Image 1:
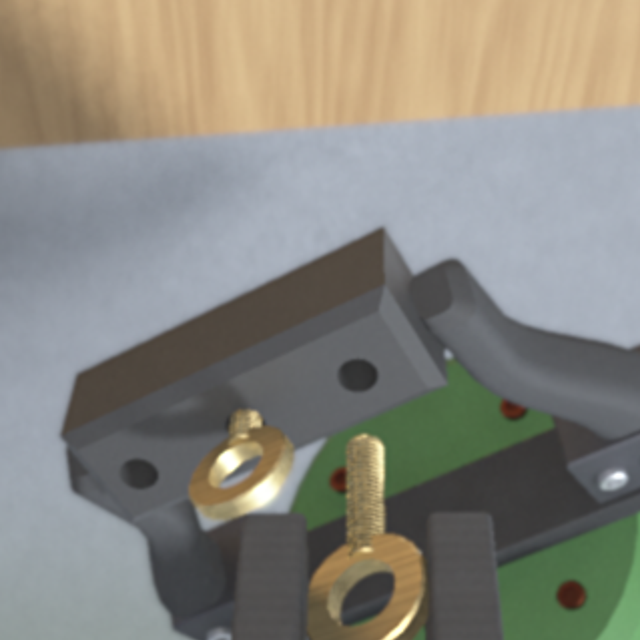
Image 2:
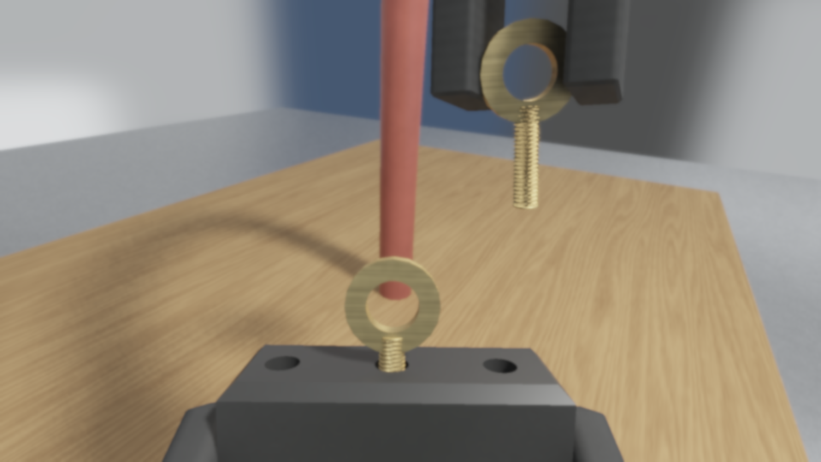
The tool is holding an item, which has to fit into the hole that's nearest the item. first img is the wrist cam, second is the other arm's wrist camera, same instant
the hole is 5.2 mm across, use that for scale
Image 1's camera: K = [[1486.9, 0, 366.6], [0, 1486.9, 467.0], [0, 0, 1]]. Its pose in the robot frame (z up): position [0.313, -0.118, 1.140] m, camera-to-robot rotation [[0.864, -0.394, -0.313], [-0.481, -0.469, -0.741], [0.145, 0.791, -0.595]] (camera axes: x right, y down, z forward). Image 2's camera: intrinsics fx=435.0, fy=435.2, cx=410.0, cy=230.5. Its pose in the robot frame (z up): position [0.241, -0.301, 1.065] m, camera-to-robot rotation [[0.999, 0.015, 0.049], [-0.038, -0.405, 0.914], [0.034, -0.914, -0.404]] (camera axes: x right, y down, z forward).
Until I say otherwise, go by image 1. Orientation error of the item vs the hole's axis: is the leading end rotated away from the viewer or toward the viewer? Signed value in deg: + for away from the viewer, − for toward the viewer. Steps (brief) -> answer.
If it were straight, the item would be seen about 38° from end-on
It's seen about 50° from end-on
Its tail end leans 50 - 38 = 12° away from the viewer, so its leading end points toward the viewer
Answer: -12

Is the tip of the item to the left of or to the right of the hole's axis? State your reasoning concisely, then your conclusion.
Leading end at x=364, y=446, hole at x=357, y=375
Gap along the axis ≈ 23.9 mm
Pushed straight in, it lands at x=364, y=326
Its miss has a component of 6.5 px to the right
Scale that way ≈ 8.12 px/mm
Offset = 6.5 / 8.12 = 0.8 mm
Answer: right

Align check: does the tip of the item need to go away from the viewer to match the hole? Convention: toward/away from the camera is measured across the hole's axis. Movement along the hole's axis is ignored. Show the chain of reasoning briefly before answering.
Image 1: leading end at x=364, y=446, hole at x=357, y=375
Image 2: leading end at x=525, y=206, hole at x=499, y=365
Let g be the gap along the axis, d the offset away from image 1's camera, and s the offset to the right in image 1
s ≈ 0.8 mm
In image 1 it looks 7.7 mm out along the axis: 0.57 g + 0.82 d = 7.7
In image 2 it looks 24.6 mm out along the axis: 0.92 g - 0.39 d - 0.11 s = 24.6
Solving: g = 23.8 mm, d = -7.2 mm
Answer: yes

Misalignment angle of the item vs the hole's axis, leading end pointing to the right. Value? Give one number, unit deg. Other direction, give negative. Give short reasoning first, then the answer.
Leading end at x=364, y=446
20 mm back along its center line: x=367, y=598
If it were straight, that would be at x=364, y=570
The difference has a component of 3.5 px to the right
At about 10.04 px/mm, that's 3.5 / 10.04 = 0.3 mm
Its tail end leans asin(0.3 / 20) = 1° that way, so its leading end points to the left
Answer: -1
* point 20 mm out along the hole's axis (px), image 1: x=357, y=476
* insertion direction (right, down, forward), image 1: [0.00, -0.62, 0.78]
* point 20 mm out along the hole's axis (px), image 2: x=506, y=235
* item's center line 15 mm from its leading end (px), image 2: x=527, y=108
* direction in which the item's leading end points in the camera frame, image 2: [0.06, 0.95, 0.31]
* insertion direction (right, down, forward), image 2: [-0.02, 0.99, 0.12]
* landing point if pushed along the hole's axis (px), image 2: x=517, y=350
